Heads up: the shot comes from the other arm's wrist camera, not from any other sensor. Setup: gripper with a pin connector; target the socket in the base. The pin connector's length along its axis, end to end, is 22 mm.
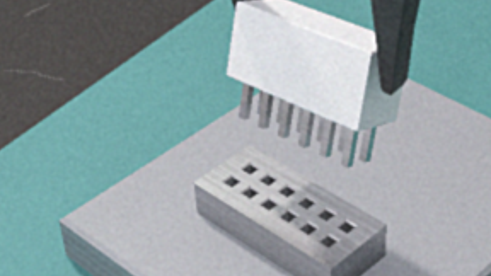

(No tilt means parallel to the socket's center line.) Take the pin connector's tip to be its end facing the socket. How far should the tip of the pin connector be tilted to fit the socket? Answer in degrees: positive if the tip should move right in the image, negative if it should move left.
+10°

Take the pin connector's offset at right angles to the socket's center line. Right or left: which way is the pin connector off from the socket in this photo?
It's off to the right.

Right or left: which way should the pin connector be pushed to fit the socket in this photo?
It should be pushed to the left.

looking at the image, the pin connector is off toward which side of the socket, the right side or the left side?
the right side

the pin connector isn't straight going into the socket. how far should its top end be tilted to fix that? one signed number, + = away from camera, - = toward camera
-18°

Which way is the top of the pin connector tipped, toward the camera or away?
away
